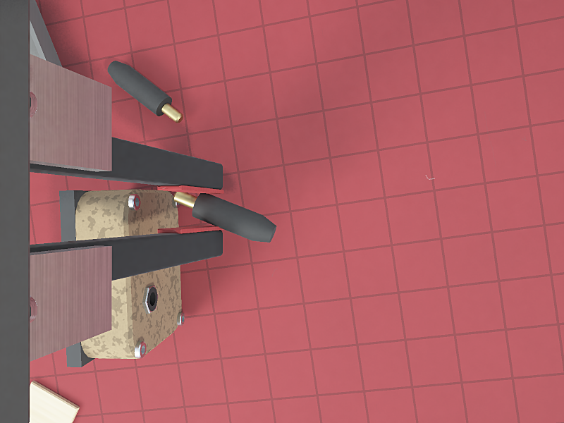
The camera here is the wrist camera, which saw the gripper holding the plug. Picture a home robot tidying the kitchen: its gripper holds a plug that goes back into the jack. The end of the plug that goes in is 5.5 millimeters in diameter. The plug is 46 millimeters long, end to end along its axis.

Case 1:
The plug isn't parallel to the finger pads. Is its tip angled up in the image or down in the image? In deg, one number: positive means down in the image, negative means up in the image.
-21

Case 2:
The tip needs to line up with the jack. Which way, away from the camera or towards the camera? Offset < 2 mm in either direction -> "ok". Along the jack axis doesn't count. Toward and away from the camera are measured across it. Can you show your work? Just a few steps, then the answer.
Tip at x=175, y=195, jack at x=152, y=299
Gap along the axis ≈ 12.0 mm
Pushed straight in, it lands at x=149, y=196
Its miss has a component of 4.0 px towards the camera
Scale that way ≈ 0.98 px/mm
Offset = 4.0 / 0.98 = 4.1 mm
So: away

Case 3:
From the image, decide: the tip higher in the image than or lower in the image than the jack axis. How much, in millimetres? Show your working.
Tip at x=175, y=195, jack at x=152, y=299
Gap along the axis ≈ 12.0 mm
Pushed straight in, it lands at x=149, y=196
Its miss has a component of 103.0 px up in the image
Scale that way ≈ 2.31 px/mm
Offset = 103.0 / 2.31 = 44.6 mm
So: 44.6 mm higher

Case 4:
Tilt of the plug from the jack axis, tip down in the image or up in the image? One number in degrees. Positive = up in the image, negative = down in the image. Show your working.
Tip at x=175, y=195
30 mm back along its center line: x=239, y=220
If it were straight, that would be at x=243, y=192
The difference has a component of 27.4 px down in the image
At about 2.36 px/mm, that's 27.4 / 2.36 = 11.6 mm
Its rear end leans asin(11.6 / 30) = 23° that way, so its tip points up in the image
So: 23

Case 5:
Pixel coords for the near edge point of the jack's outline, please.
x=149, y=299

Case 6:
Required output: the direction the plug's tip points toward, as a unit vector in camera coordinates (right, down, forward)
[-0.92, -0.36, 0.12]

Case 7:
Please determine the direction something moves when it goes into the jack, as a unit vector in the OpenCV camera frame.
[-0.99, 0.03, 0.13]

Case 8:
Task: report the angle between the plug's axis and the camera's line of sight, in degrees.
69

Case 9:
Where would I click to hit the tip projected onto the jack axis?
x=179, y=298

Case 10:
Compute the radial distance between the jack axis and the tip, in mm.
44.8
